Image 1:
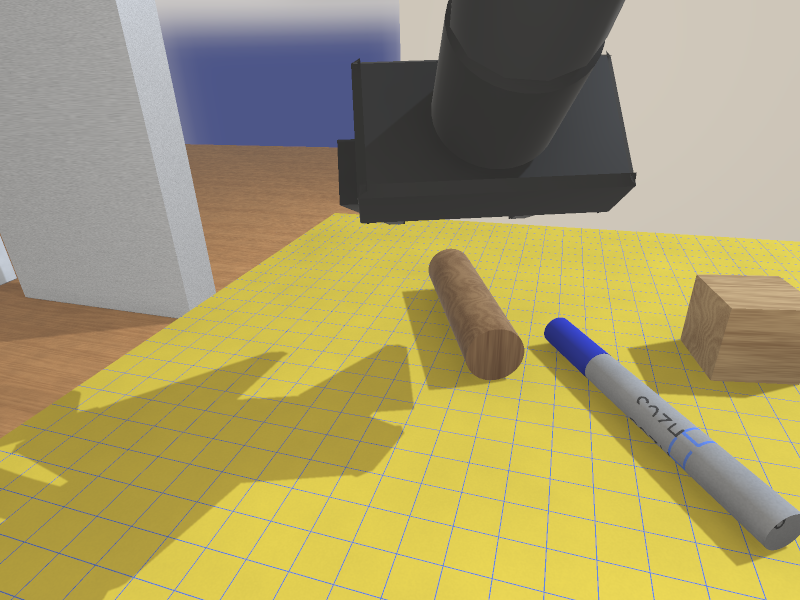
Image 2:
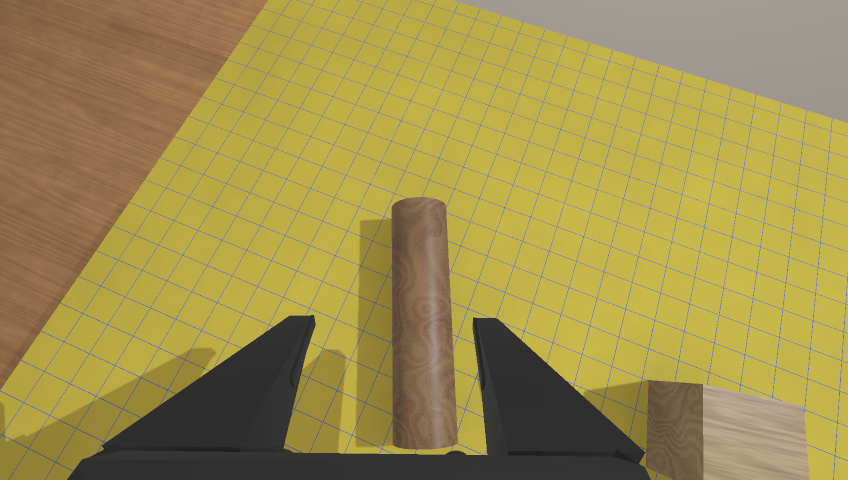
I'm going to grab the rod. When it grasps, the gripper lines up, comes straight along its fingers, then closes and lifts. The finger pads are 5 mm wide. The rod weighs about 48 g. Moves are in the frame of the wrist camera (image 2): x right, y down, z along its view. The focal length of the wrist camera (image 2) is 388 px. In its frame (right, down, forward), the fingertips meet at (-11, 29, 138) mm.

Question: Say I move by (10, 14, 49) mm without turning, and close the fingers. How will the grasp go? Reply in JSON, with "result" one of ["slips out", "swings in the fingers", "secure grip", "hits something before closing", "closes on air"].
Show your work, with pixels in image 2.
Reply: Open fingertips: (364, 327) and (481, 328)
Their height above the table: 21 mm
Way in: clear.
The fingers overlap it by 16 mm from their tips.
Width at the pads: 27 mm
Once gripped, the pads press on it about 15° from head-on.
Weight: about 48 g
Center of mass: (421, 314)
The pads can hold that.
Answer: {"result": "secure grip"}
